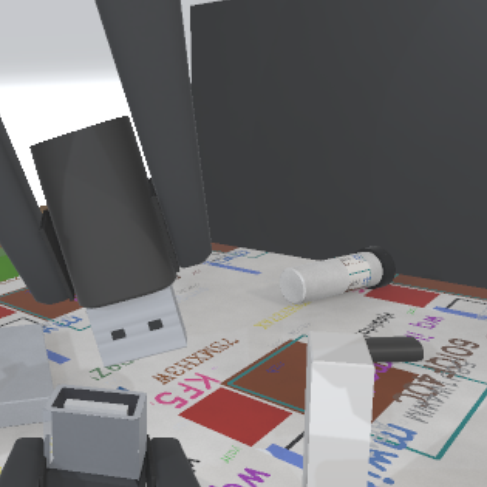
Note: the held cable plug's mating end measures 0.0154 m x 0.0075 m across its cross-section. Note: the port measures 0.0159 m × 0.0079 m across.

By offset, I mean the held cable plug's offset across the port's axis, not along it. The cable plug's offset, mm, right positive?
9.5 mm
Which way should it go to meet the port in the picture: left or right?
Left
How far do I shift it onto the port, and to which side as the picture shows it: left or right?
9.5 mm to the left
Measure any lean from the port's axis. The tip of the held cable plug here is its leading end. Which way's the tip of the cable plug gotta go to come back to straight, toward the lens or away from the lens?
Away
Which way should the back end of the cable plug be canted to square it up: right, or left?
It should be canted right.
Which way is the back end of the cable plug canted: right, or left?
It's canted left.
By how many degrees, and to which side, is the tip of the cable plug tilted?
16.7° to the right
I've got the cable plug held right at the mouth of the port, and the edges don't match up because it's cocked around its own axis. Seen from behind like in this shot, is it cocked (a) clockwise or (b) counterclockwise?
b
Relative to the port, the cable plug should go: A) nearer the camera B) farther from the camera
B
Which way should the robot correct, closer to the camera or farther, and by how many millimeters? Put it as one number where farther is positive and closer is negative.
+2.4 mm
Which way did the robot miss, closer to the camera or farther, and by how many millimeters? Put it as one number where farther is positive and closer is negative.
-2.4 mm
